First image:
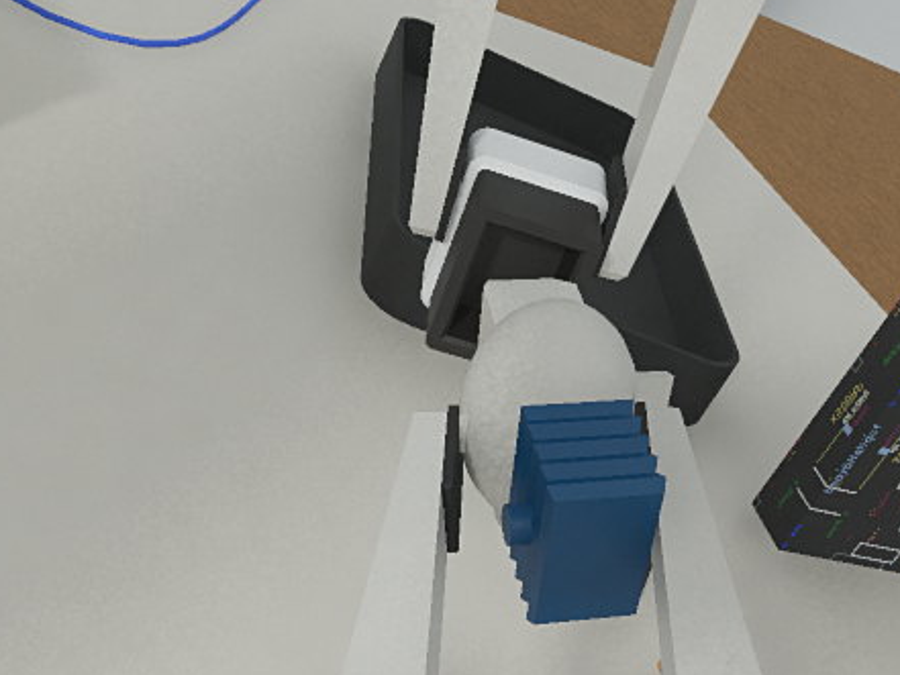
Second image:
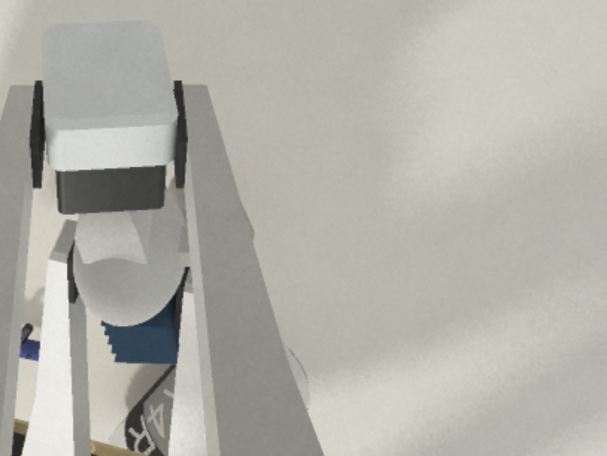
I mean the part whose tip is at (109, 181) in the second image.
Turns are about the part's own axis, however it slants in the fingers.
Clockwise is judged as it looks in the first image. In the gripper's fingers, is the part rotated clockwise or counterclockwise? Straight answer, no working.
Clockwise
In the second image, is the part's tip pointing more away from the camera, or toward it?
Toward
